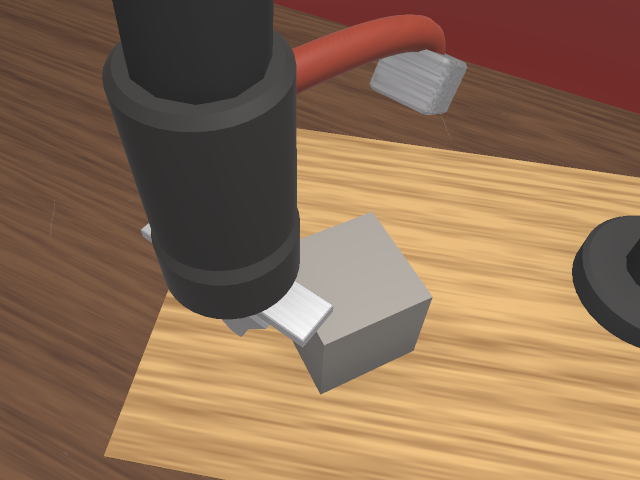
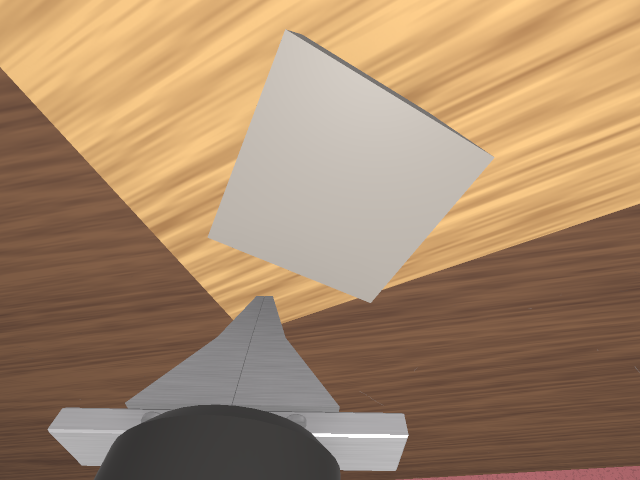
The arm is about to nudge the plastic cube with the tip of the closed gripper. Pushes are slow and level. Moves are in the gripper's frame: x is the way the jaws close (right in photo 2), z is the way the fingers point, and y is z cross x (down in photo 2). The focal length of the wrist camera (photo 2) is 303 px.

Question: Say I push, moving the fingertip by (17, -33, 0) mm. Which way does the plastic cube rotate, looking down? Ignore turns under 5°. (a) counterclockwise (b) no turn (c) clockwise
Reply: b

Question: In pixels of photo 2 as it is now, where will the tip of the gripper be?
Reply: (305, 236)

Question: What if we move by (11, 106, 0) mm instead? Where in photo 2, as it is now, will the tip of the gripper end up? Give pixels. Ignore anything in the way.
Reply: (300, 430)

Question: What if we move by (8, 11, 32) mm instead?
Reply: (293, 274)

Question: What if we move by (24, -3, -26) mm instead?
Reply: (323, 355)

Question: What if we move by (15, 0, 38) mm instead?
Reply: (306, 251)

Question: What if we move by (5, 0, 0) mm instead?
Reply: (277, 304)

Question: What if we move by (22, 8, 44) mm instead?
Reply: (320, 256)

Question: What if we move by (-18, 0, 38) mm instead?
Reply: (242, 250)

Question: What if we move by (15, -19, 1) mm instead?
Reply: (302, 267)
